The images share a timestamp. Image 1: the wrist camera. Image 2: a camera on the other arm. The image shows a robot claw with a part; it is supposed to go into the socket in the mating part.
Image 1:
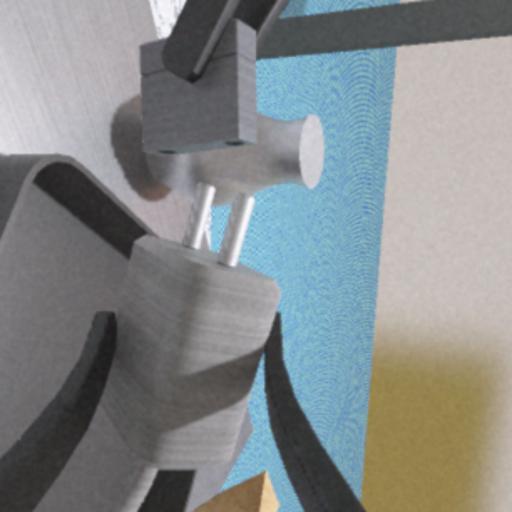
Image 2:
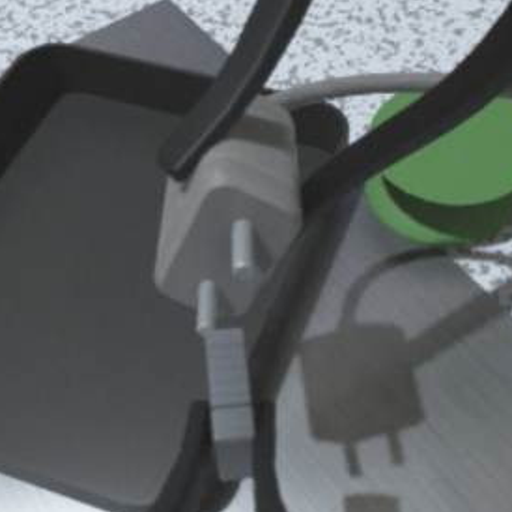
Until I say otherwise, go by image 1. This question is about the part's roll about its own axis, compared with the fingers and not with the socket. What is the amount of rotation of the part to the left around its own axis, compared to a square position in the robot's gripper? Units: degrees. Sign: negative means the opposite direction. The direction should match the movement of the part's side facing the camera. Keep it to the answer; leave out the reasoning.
-31

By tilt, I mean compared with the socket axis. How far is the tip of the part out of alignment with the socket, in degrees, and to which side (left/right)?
17 degrees, right

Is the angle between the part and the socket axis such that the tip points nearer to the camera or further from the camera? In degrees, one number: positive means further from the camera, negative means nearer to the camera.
-5

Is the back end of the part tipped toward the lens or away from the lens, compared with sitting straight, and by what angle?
Away from the lens, 5°

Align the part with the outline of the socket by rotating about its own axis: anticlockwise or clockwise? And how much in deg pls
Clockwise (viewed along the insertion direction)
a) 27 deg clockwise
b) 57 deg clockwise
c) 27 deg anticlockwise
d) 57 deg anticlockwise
a

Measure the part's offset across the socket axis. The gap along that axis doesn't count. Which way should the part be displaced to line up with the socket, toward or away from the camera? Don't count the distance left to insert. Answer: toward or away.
away

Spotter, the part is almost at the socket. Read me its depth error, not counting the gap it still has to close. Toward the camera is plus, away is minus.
+5 mm
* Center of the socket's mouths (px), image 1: [198, 148]
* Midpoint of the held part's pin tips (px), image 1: [225, 188]
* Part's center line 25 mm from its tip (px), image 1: [196, 295]
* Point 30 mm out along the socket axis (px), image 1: [201, 279]
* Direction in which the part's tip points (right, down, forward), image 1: [0.28, -0.94, -0.21]
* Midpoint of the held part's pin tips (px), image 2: [223, 303]
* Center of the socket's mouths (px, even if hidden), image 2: [226, 359]
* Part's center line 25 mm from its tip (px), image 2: [226, 233]
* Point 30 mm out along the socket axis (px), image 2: [215, 247]
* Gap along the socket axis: 10 mm
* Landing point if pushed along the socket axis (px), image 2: [227, 343]
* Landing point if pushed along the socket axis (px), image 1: [224, 144]
